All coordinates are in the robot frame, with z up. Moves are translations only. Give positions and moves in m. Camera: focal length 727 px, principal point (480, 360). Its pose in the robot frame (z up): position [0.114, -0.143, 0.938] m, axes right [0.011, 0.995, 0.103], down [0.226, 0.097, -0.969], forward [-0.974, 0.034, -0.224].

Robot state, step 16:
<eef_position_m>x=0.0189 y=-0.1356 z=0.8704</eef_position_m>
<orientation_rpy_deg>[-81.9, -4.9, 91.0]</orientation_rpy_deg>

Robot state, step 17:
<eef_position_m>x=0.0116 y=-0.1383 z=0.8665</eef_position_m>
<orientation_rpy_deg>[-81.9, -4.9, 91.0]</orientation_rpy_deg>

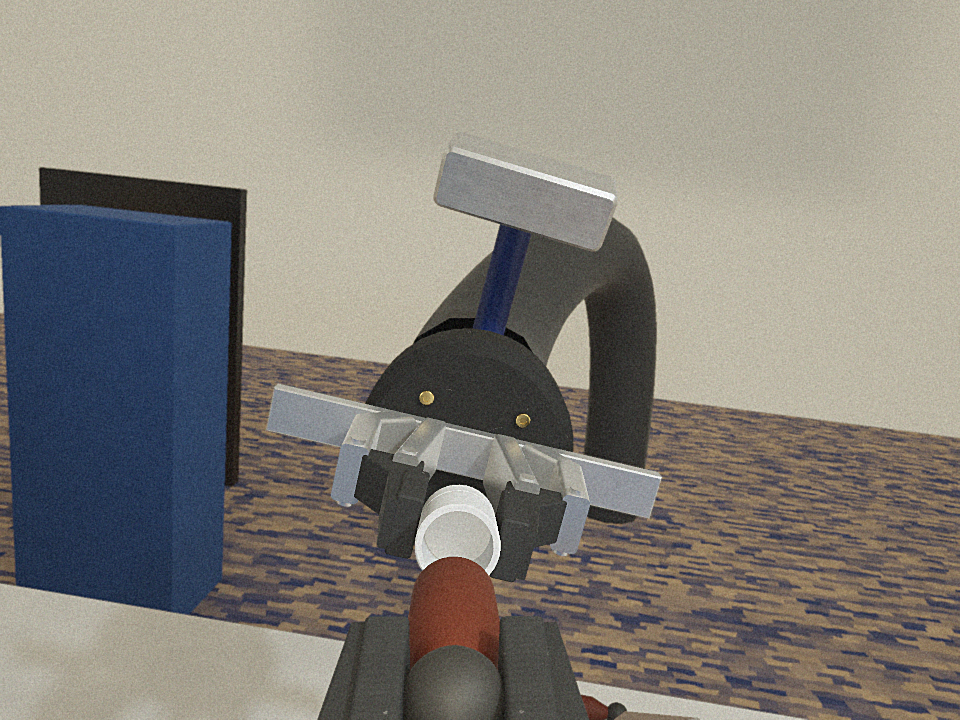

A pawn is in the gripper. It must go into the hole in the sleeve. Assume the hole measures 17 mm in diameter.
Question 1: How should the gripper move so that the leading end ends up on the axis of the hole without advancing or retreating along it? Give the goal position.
x=0.0111 y=-0.1377 z=0.8691
